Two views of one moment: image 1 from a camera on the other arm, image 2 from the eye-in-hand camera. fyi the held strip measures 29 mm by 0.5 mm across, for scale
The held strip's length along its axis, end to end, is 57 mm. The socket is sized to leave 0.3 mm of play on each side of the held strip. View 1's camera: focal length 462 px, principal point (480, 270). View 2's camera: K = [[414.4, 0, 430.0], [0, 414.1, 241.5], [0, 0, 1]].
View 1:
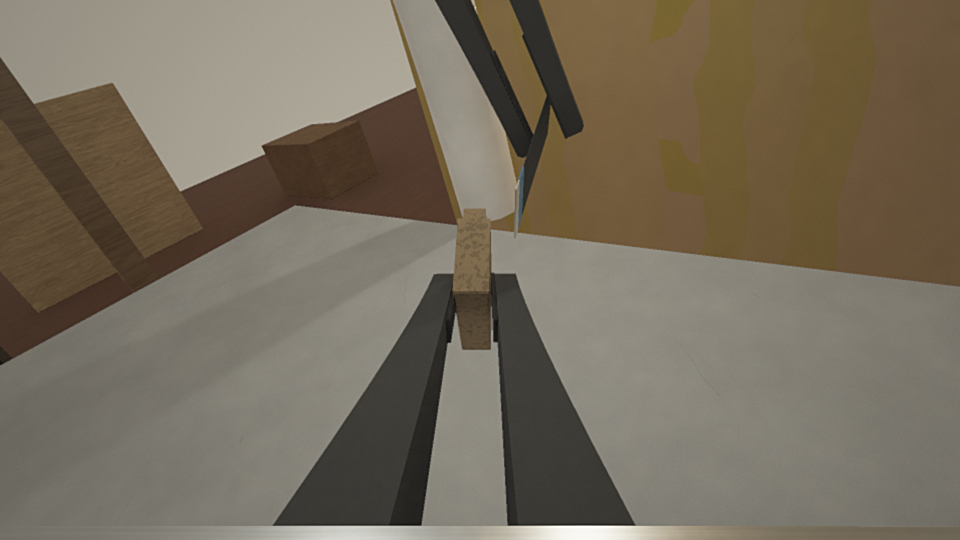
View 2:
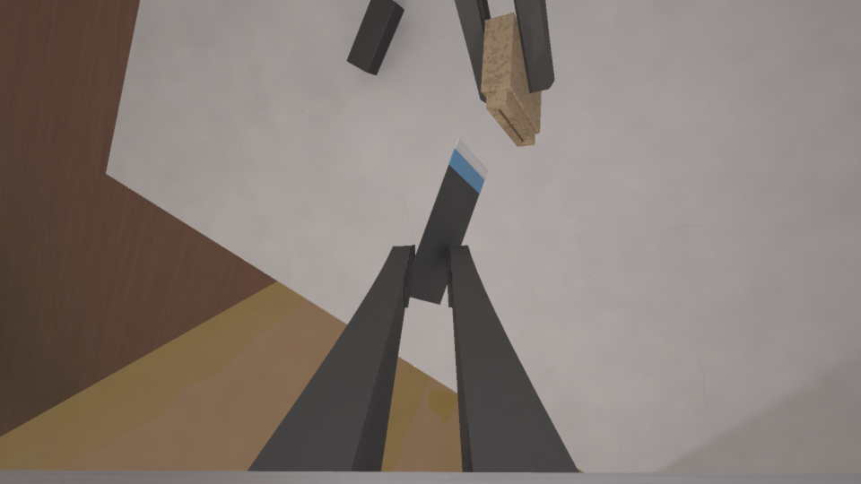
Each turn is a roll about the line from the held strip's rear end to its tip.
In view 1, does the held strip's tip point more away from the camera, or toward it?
Toward
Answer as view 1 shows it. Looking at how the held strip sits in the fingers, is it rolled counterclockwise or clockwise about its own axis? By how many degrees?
28 degrees clockwise
